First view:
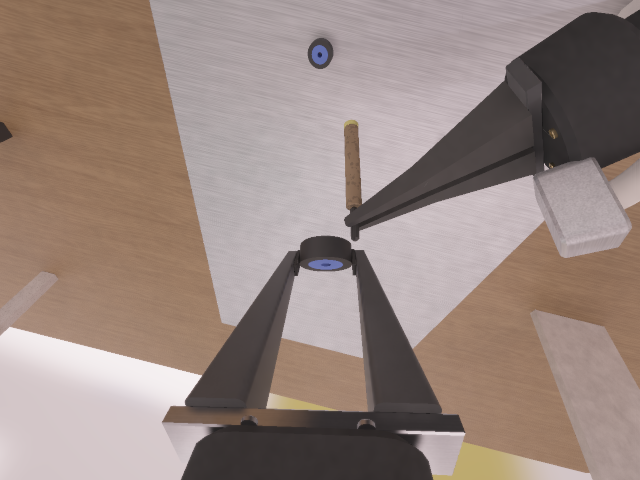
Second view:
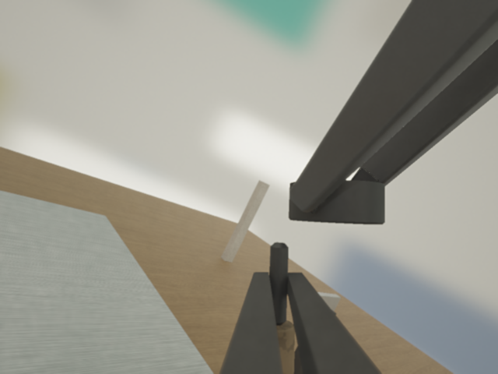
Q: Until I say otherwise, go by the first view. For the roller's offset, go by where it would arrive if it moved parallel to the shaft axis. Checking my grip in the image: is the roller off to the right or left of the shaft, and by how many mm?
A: Left, 20.8 mm

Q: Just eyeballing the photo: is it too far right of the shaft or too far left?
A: It's too far left.

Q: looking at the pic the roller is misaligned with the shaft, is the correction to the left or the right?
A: to the right

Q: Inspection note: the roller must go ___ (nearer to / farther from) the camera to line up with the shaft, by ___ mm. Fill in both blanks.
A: Farther from, 12.0 mm
